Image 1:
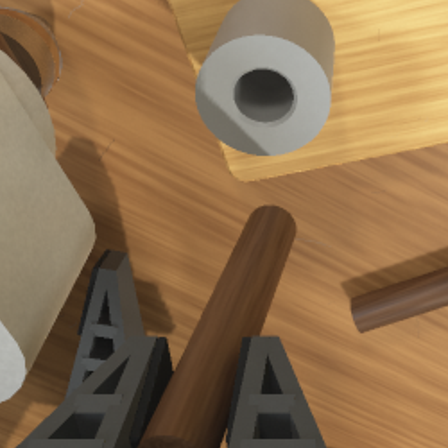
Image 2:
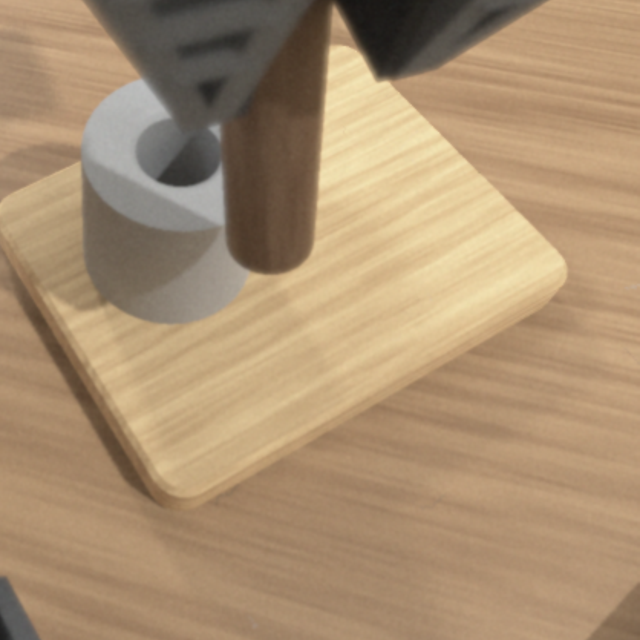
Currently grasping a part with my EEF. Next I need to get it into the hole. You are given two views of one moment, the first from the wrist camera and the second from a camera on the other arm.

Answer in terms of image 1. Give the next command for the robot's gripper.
Swing the part's rear end 8° right and 3° to the far side, pivoting on its tip. Move the part 6.4 mm left and 20.1 mm to the near side. Then push it straight in.
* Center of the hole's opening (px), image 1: (263, 97)
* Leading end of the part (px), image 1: (272, 226)
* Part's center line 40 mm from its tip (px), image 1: (201, 395)
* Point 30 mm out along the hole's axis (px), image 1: (238, 193)
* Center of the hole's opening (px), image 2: (179, 148)
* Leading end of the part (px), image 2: (269, 238)
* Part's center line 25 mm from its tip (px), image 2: (271, 75)
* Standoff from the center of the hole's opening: 10.2 mm
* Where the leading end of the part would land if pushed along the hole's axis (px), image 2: (256, 284)
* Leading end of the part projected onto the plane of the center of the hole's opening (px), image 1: (277, 194)
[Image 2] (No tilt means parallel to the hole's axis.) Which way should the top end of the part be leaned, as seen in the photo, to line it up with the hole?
Right
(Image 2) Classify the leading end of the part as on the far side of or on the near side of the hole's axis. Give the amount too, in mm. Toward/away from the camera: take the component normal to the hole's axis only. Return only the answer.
Near side, 17.4 mm
